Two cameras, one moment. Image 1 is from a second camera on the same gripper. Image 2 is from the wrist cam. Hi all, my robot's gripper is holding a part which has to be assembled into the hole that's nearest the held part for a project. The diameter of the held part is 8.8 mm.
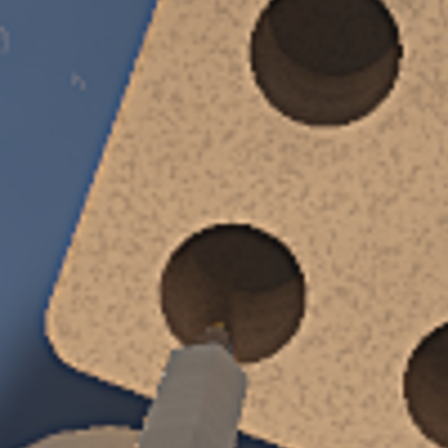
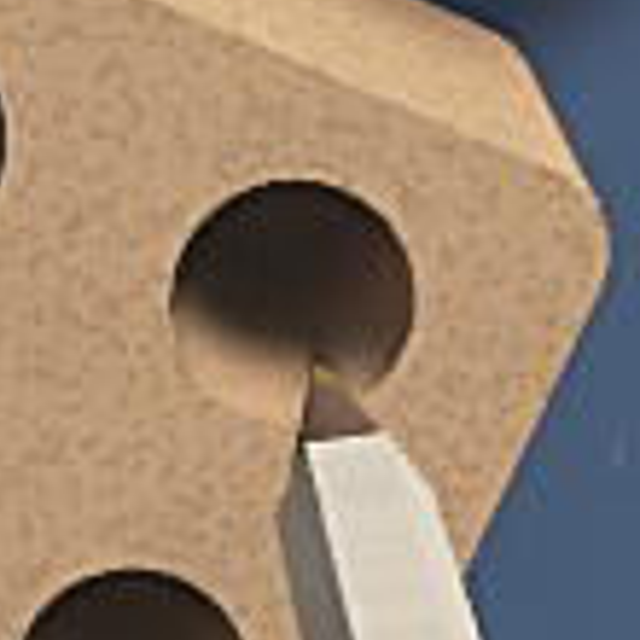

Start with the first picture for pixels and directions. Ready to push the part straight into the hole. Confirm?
Yes. It's lined up and straight, so slide it straight in.
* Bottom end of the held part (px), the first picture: [219, 325]
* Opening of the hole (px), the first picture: [232, 295]
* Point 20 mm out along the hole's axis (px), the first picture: [217, 349]
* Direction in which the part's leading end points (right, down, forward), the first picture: [0.11, -0.27, 0.96]
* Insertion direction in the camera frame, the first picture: [0.11, -0.27, 0.96]
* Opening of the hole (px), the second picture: [293, 303]
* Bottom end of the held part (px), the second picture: [318, 372]
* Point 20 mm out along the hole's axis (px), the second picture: [324, 424]
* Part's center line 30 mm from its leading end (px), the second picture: [373, 580]
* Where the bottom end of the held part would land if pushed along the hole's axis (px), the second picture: [300, 303]
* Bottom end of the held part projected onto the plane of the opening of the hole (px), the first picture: [228, 295]
